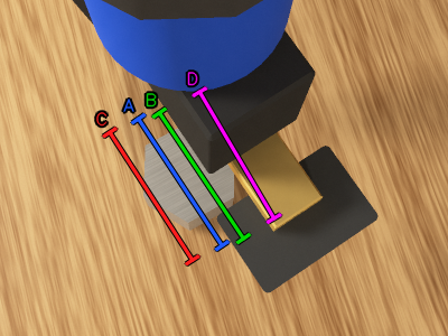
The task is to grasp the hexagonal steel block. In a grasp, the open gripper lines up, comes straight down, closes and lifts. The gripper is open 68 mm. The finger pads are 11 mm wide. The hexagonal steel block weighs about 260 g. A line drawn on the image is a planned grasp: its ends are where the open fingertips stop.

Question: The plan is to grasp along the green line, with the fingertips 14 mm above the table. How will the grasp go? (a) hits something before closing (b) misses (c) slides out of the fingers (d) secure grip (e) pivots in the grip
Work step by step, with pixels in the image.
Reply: Open fingertips: (159, 112) and (243, 238)
Way in: clear.
The fingers overlap it by 12 mm from their tips.
Width at the pads: 38 mm
Once gripped, the pads press on it head-on.
Weight: about 260 g
Center of mass: (190, 177), 5 mm horizontally from the middle of where it's gripped
The pads can hold that.
Answer: d
